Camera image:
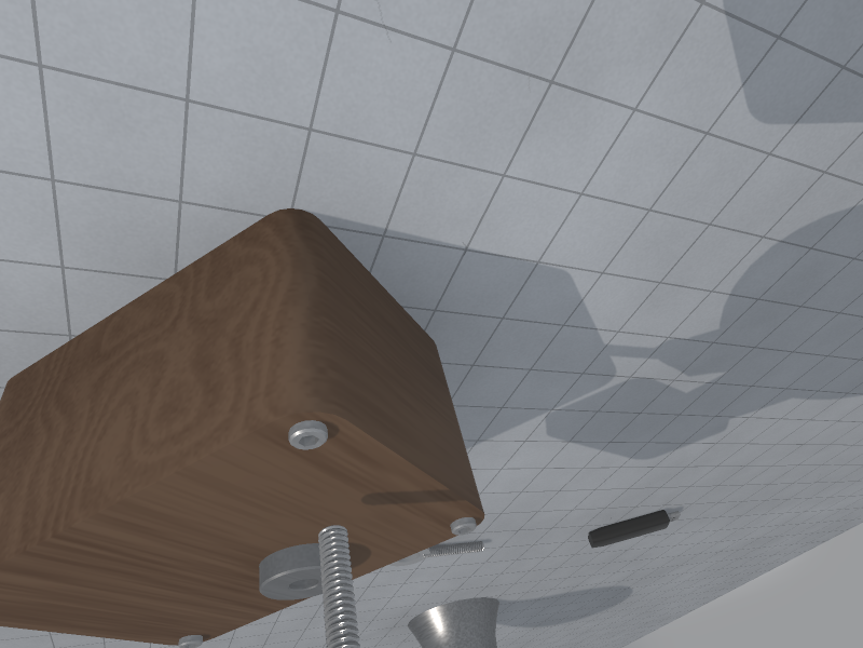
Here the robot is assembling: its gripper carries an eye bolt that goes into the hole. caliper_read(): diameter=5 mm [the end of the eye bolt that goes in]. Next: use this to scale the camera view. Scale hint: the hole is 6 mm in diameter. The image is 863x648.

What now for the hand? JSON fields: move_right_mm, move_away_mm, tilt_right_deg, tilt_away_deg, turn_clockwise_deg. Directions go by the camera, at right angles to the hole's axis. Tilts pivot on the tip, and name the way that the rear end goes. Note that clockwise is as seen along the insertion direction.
{"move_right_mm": -5.8, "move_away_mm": 26.8, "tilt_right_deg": 0, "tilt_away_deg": 8, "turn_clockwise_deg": 0}
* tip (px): (332, 532)
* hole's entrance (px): (304, 585)
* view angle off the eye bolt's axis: 59 degrees
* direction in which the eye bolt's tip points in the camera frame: [-0.22, -0.62, 0.75]
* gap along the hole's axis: 0.1 cm
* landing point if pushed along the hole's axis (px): (332, 525)
